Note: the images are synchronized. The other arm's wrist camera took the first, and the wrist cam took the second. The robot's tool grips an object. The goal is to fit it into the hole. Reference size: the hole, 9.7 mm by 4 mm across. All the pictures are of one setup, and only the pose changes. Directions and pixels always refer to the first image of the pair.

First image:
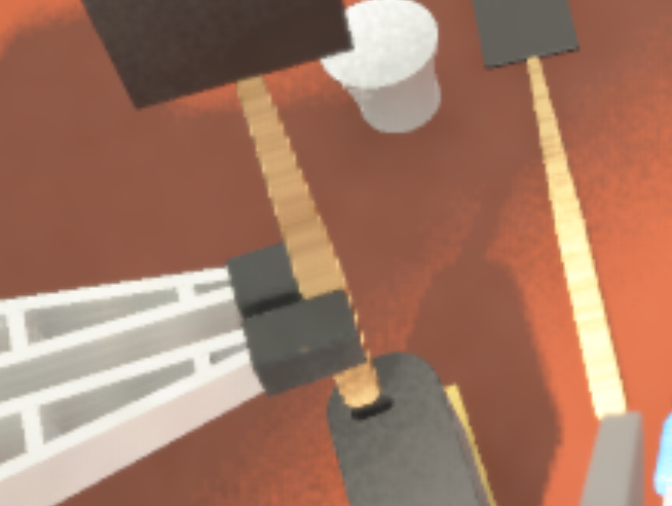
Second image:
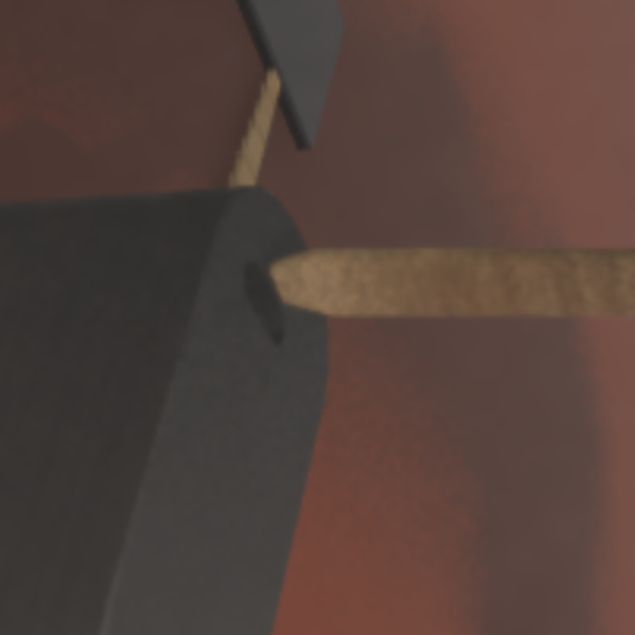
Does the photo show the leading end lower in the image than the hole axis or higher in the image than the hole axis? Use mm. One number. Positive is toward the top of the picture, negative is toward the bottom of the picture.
1.0
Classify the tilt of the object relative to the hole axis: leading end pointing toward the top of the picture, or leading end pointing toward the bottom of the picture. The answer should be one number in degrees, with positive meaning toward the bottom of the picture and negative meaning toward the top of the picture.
2
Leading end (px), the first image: (364, 401)

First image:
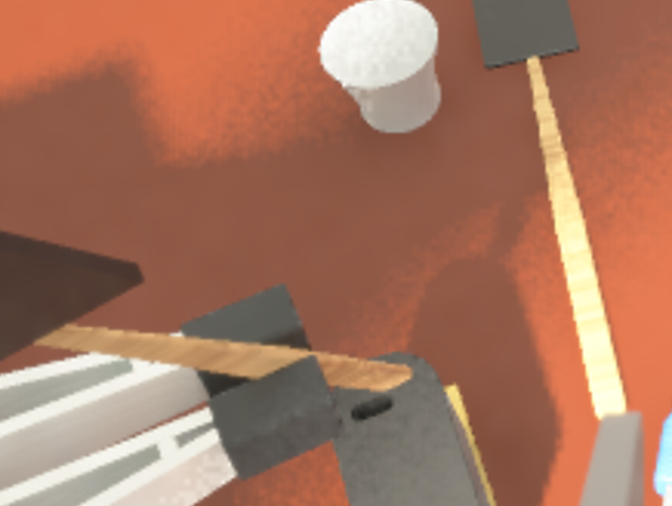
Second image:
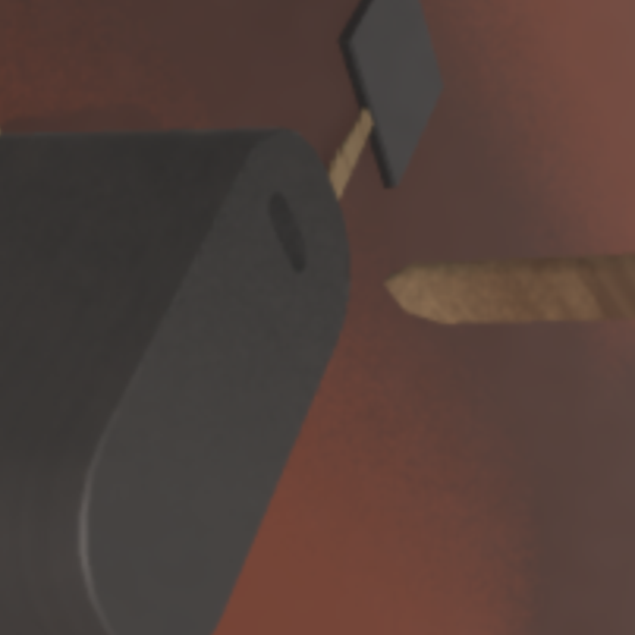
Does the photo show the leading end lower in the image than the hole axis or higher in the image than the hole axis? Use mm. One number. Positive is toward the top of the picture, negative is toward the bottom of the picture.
3.3
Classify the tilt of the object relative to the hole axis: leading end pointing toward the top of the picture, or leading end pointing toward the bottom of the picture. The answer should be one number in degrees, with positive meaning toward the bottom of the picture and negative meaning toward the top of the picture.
-17
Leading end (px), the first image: (401, 379)

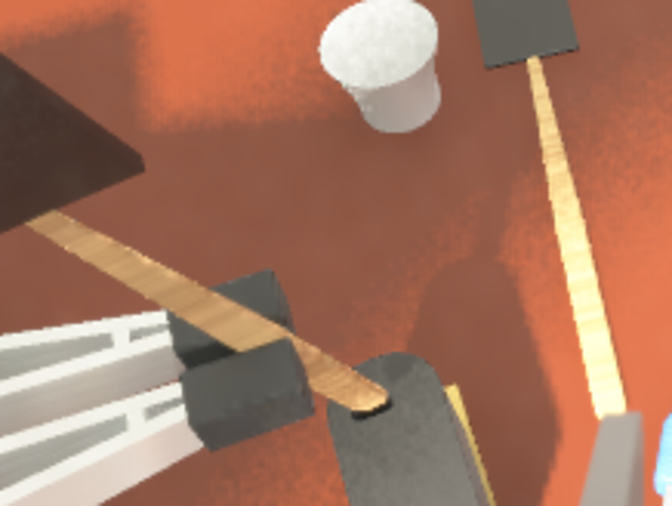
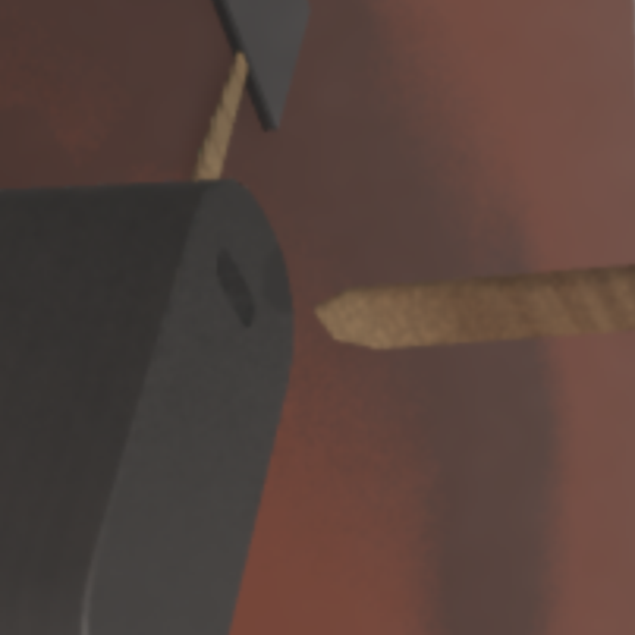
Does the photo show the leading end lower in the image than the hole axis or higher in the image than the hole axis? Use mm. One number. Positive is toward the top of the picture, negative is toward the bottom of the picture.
-2.1
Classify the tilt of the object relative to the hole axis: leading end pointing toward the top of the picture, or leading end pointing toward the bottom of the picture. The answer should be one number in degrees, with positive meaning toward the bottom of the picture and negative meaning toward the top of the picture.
-8
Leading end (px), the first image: (375, 403)

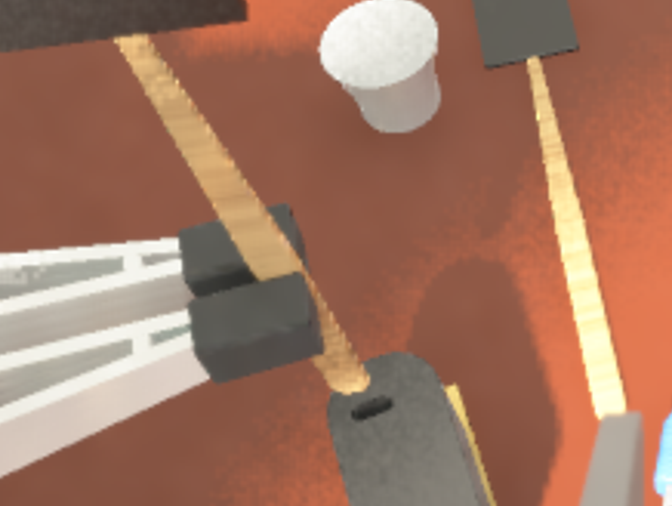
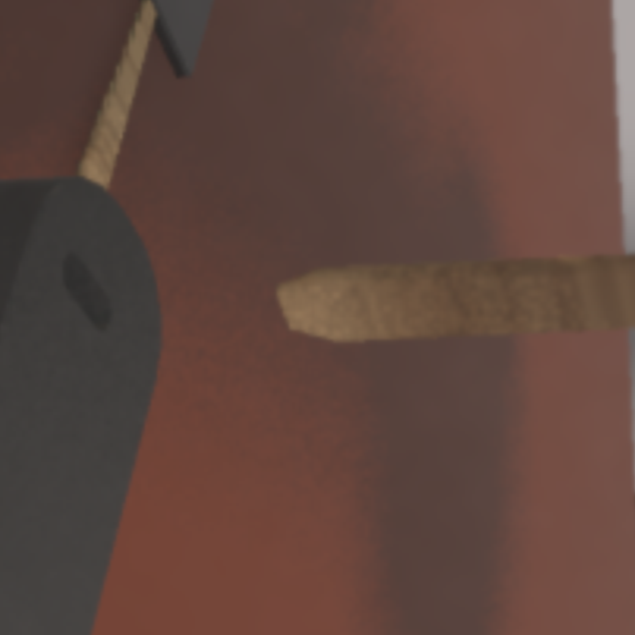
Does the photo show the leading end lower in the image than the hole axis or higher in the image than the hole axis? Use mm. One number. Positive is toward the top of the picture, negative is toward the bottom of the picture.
-2.5
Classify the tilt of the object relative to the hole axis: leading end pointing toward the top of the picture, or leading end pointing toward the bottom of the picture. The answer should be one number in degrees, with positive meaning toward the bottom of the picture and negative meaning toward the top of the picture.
1
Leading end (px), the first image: (354, 388)

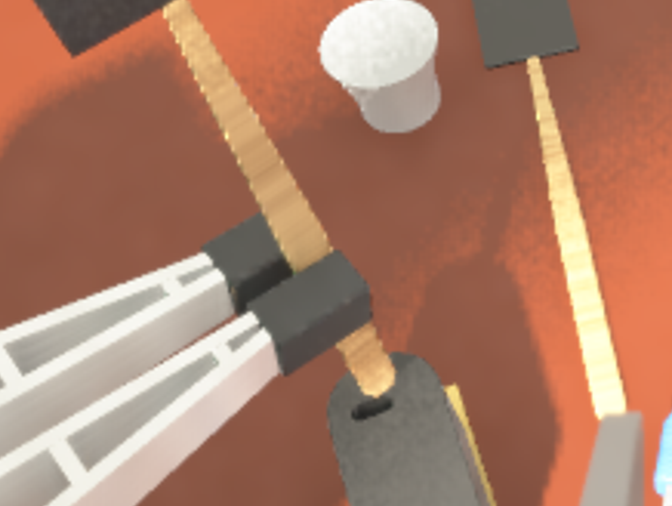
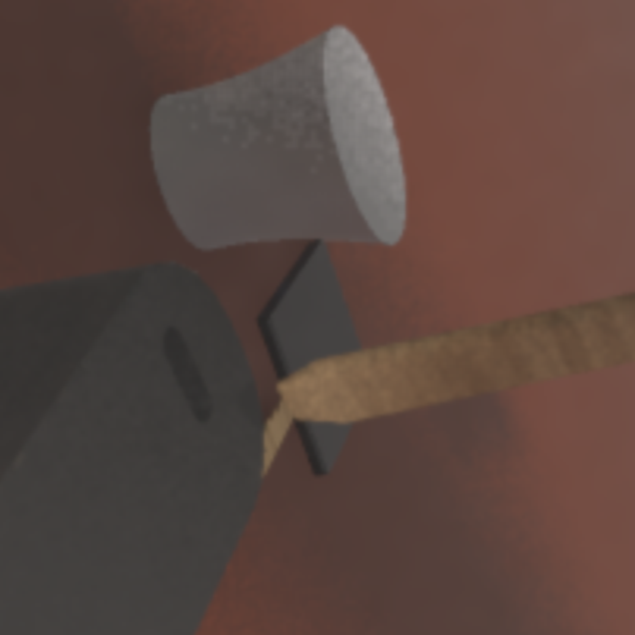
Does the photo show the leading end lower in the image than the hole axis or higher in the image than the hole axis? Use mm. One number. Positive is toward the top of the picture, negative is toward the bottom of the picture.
1.7
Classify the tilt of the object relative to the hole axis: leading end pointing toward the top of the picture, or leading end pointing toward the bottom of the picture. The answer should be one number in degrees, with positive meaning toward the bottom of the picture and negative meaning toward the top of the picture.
6
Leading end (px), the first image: (383, 388)

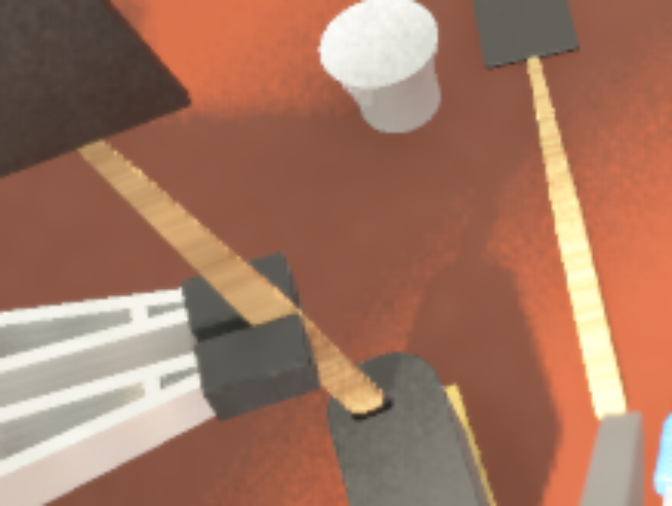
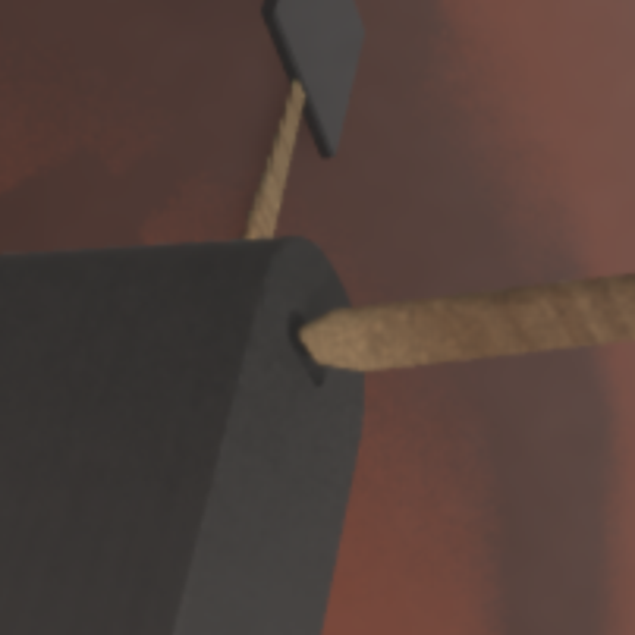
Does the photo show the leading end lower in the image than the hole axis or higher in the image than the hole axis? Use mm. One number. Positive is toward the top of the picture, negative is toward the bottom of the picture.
0.3
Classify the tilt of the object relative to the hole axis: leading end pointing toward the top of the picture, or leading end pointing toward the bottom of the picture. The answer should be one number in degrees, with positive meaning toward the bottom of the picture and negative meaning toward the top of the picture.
-2
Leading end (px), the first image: (371, 405)
